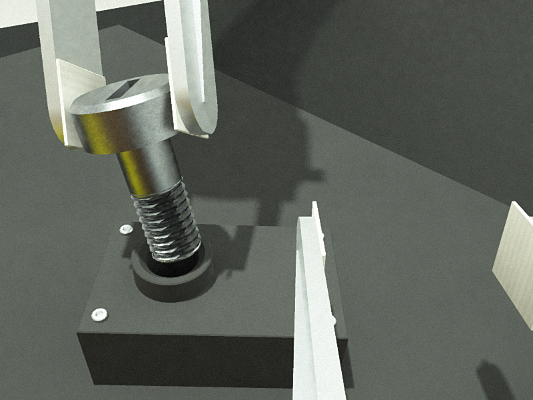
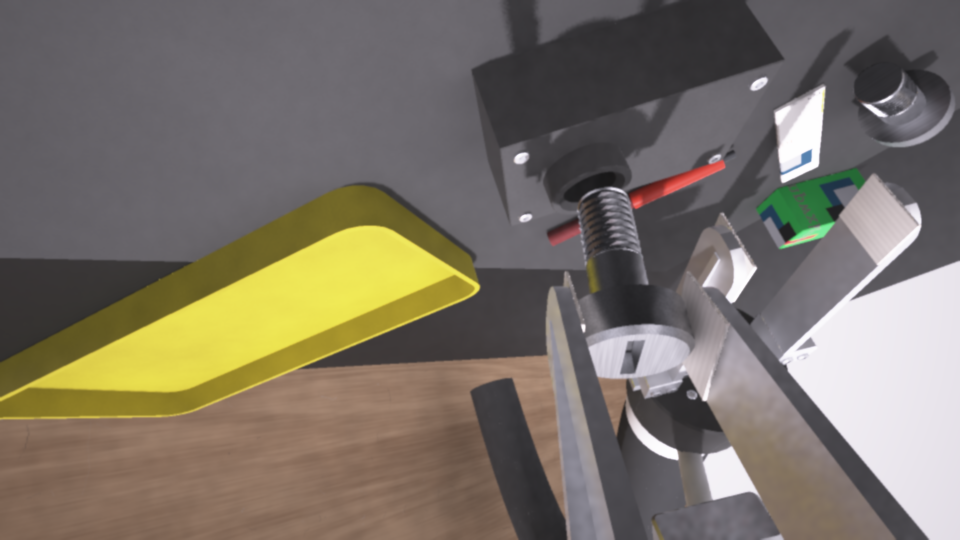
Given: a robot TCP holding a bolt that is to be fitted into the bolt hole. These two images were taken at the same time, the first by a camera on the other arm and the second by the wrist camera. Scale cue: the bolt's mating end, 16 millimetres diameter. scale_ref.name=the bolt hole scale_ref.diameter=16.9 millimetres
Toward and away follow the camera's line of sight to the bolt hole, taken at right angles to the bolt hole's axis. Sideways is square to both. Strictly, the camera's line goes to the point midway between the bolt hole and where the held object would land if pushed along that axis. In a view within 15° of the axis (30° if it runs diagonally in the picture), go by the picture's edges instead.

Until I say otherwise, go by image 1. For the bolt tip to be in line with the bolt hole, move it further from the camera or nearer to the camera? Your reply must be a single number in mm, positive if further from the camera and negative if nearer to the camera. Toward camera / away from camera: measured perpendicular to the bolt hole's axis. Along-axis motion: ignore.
2
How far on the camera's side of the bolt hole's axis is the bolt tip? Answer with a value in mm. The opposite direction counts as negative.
2
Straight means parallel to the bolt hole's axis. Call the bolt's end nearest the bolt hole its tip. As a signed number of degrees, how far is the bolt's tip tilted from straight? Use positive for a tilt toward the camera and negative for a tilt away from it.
+16.0°
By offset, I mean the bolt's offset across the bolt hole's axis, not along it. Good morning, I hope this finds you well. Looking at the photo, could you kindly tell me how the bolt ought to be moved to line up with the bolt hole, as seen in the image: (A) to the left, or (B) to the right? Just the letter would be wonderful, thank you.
A
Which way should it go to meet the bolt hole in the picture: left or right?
Left
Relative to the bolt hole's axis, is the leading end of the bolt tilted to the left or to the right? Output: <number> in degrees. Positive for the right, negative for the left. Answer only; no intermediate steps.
10.9
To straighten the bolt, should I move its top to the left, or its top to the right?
Top to the right
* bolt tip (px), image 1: (177, 249)
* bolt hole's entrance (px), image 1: (172, 253)
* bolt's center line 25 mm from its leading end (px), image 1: (153, 177)
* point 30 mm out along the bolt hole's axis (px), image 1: (164, 178)
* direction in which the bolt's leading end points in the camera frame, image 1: [0.20, 0.88, 0.44]
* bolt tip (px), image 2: (602, 202)
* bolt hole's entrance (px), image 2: (592, 192)
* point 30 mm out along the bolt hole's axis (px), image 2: (629, 280)
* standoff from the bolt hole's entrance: 4 mm
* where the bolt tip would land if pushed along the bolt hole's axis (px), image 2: (598, 193)
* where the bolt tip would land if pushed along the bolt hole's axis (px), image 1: (178, 257)
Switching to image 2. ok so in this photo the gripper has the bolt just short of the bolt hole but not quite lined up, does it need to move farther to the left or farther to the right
farther to the left
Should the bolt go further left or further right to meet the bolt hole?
left
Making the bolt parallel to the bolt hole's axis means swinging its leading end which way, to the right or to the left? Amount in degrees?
9.7° left
